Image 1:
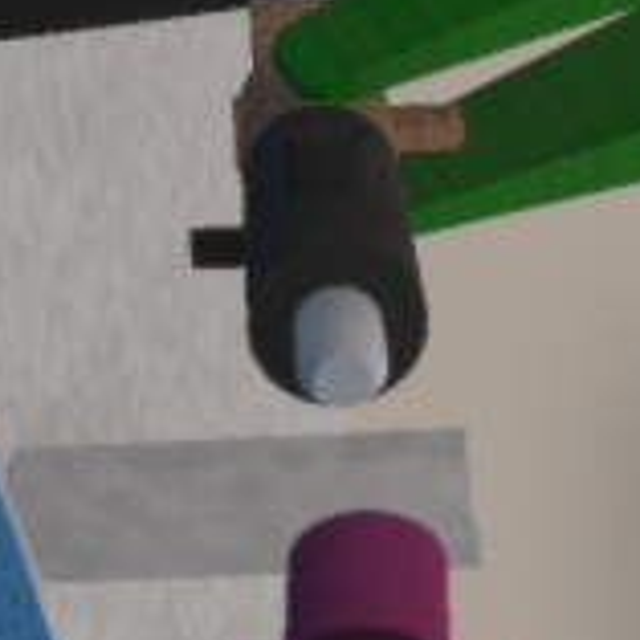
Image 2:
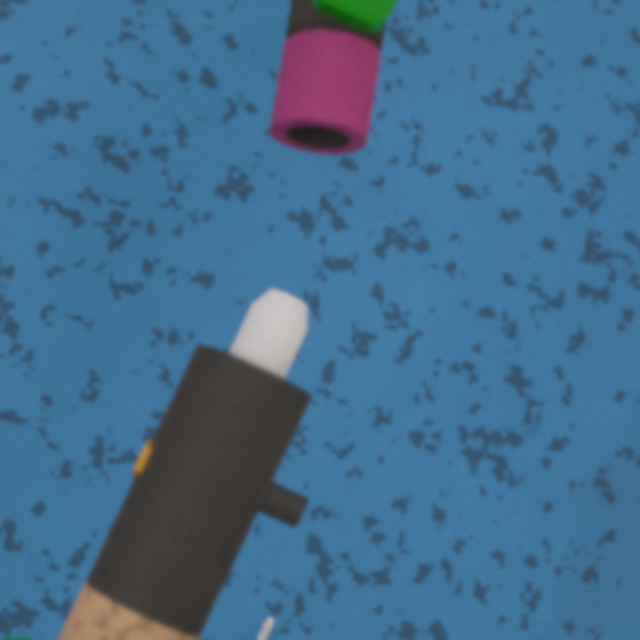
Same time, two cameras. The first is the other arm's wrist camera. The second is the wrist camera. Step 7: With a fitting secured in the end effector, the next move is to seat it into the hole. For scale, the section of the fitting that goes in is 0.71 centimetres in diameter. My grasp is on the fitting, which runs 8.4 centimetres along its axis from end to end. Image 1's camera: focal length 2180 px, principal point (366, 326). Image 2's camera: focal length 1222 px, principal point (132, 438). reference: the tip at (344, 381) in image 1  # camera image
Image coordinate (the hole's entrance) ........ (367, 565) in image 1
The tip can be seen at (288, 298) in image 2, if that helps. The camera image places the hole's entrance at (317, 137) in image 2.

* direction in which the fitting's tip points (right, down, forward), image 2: [0.43, -0.91, 0.01]
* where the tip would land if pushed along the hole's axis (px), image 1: (340, 565)
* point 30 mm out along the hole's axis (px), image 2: (275, 391)
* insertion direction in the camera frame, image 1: [-0.01, 0.67, -0.74]
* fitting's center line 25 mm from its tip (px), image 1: (328, 245)

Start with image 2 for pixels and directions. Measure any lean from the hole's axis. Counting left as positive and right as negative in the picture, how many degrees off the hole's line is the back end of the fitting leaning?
16°

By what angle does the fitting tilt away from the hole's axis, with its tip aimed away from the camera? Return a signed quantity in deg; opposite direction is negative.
-2
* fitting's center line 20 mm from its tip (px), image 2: (215, 454)
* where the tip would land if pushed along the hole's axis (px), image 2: (314, 142)

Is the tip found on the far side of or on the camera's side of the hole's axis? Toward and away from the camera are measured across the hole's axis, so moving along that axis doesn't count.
far side

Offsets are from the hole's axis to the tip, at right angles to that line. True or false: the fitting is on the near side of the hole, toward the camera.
False
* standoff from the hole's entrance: 18.7 mm
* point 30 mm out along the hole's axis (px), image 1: (369, 285)
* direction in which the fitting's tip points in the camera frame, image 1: [0.06, 0.45, -0.89]

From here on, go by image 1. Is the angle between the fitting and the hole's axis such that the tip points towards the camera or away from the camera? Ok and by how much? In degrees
15 deg towards
